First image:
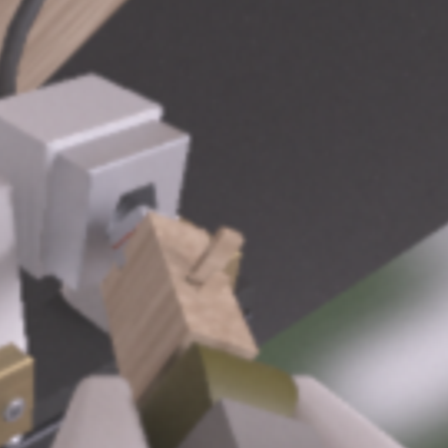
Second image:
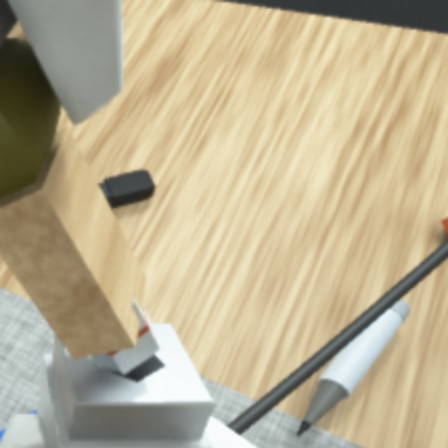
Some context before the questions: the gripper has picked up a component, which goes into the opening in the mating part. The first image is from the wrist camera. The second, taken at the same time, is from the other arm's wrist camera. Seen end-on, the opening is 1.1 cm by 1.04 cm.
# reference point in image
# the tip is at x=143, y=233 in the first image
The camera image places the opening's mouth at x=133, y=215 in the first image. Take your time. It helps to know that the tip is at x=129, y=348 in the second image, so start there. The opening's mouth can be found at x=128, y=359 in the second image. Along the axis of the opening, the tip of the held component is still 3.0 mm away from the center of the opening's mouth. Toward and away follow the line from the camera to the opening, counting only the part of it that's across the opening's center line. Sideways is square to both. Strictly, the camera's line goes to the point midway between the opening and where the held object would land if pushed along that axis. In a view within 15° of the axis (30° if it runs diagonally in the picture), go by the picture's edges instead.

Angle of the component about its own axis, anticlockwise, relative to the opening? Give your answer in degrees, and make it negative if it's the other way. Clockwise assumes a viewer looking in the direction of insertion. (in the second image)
-22
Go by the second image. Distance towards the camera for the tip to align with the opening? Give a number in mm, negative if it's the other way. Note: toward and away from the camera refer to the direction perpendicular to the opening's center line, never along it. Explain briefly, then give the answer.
The second image: tip at x=129, y=348, opening at x=128, y=359
The first image: tip at x=143, y=233, opening at x=133, y=215
Let g be the gap along the axis, d the offset away from the second image's camera, and s the offset to the right in the second image
s ≈ -0.2 mm
In the second image it looks 1.5 mm out along the axis: 0.82 g + 0.58 d = 1.5
In the first image it looks 1.5 mm across the axis (down is positive): -0.95 d - 0.31 s = 1.5
Solving: g = 2.9 mm, d = -1.5 mm
Answer: -1.5
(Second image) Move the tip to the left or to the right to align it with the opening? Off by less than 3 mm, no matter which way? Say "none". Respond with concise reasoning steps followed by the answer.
Tip at x=129, y=348, opening at x=128, y=359
Gap along the axis ≈ 3.0 mm
Pushed straight in, it lands at x=125, y=364
Its miss has a component of 1.6 px to the left
Scale that way ≈ 6.73 px/mm
Offset = 1.6 / 6.73 = 0.2 mm
Answer: none
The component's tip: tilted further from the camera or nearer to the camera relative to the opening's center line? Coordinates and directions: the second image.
further
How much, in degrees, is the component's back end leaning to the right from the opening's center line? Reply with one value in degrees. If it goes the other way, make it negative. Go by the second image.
-31
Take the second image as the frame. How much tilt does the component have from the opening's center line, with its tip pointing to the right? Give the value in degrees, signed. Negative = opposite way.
31
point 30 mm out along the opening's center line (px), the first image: x=302, y=318
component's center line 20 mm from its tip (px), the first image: x=171, y=320
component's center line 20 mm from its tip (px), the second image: x=67, y=246
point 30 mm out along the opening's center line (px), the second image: x=175, y=157
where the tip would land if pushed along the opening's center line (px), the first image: x=129, y=224
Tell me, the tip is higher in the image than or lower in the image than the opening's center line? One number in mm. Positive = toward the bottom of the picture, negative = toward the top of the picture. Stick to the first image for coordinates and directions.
1.5
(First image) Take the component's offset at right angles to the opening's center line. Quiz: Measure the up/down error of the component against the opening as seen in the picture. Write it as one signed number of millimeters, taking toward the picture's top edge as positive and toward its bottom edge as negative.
-1.5 mm
